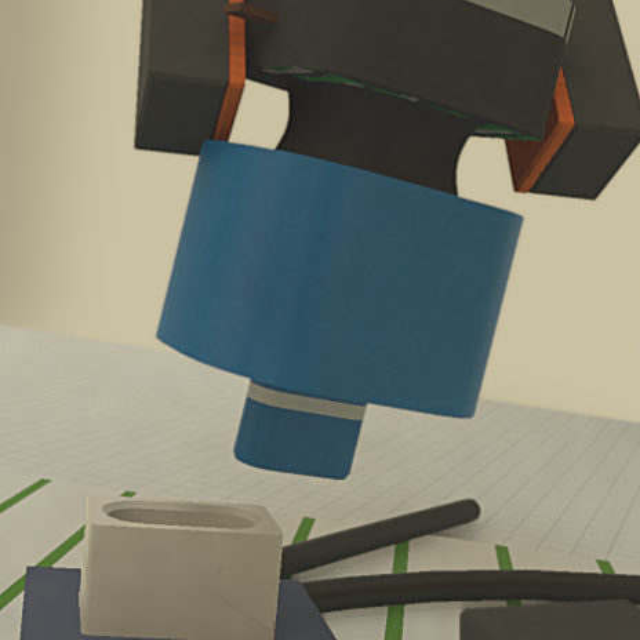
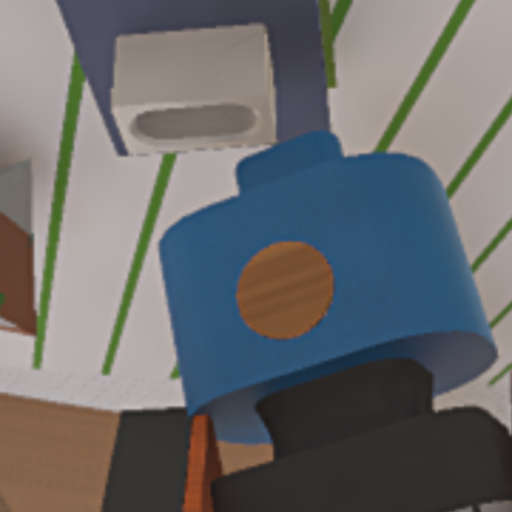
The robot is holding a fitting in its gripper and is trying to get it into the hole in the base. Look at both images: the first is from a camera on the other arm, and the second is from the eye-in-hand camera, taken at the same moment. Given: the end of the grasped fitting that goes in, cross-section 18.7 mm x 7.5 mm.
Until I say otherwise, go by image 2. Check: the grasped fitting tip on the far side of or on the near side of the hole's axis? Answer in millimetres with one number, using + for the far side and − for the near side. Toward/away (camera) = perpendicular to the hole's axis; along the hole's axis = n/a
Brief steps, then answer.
Image 2: tip at [286, 153], hole at [195, 126]
Image 1: tip at [290, 467], hole at [182, 514]
Let g be the gap along the axis, d the offset away from image 2's camera, and s the offset to the right in image 2
s ≈ 15.0 mm
In image 2 it looks 4.5 mm out along the axis: 0.84 g + 0.54 d - 0.03 s = 4.5
In image 1 it looks 7.9 mm out along the axis: 0.97 g - 0.26 d + 0.01 s = 7.9
Solving: g = 7.4 mm, d = -2.3 mm
Answer: -2.3
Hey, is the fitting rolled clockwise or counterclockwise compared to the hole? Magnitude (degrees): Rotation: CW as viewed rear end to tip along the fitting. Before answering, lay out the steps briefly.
Across its tip, its midline runs from [238, 170] to [334, 134]
Matched to the hole, that would run from [234, 164] to [337, 141]
So it's rolled about 17° counterclockwise
Answer: counterclockwise, 17°
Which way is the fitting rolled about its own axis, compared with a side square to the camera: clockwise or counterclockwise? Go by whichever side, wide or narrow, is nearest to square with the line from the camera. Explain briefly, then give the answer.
Across its tip, its midline runs from [238, 170] to [334, 134]
Square to the camera, that would run from [234, 164] to [337, 140]
So it's rolled about 15° counterclockwise
Answer: counterclockwise
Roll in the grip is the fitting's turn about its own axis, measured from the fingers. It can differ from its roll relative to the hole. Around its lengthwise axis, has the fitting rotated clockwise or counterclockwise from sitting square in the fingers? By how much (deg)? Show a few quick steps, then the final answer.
Across its tip, its midline runs from [238, 170] to [334, 134]
Square in the fingers, that would run from [234, 164] to [337, 141]
So it's rolled about 17° counterclockwise
Answer: counterclockwise, 17°
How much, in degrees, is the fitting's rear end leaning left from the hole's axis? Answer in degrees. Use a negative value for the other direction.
-9
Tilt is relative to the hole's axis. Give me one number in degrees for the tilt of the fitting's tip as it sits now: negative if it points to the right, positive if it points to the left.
+9°
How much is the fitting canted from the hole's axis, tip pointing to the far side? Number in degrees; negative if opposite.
-1
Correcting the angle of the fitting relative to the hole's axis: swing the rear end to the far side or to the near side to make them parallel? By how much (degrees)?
near side, 1°
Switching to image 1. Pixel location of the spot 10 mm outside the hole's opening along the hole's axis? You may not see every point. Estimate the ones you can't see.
[188, 444]
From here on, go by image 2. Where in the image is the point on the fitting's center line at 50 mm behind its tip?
[357, 439]
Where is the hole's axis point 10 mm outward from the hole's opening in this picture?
[196, 176]
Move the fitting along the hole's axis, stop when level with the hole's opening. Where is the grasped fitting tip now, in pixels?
[283, 115]
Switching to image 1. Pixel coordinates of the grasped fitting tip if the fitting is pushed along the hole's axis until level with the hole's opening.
[286, 518]
